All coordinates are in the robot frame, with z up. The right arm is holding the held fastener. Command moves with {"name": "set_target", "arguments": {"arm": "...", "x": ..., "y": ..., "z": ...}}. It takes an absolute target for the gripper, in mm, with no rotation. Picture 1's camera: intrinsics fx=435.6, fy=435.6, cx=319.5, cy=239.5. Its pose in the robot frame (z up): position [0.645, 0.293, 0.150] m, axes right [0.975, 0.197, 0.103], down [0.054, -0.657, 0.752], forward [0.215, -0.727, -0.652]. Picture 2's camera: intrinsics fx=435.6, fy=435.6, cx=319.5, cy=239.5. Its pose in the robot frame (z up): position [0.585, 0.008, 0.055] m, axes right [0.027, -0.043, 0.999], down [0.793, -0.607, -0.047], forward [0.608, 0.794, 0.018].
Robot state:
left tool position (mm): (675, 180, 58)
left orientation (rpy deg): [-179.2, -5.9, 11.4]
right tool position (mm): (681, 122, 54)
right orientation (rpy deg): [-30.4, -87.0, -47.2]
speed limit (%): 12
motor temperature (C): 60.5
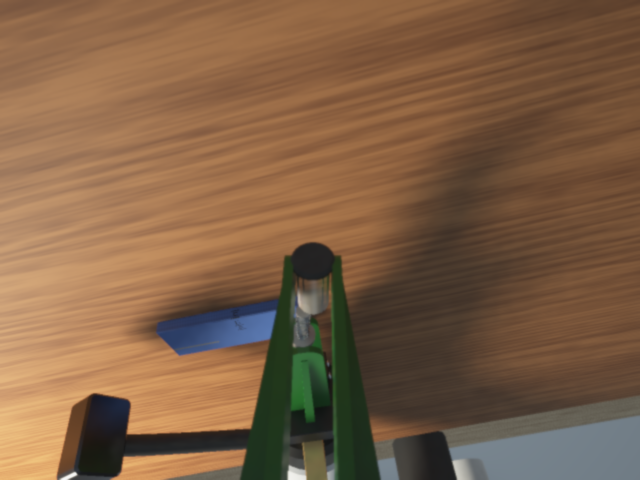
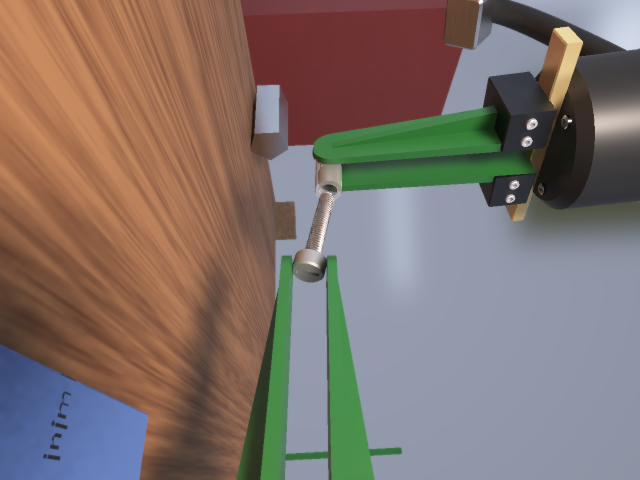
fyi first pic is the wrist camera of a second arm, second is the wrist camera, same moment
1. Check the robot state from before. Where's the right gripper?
(681, 122, 54)

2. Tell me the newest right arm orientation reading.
[-30.4, -87.0, -47.2]
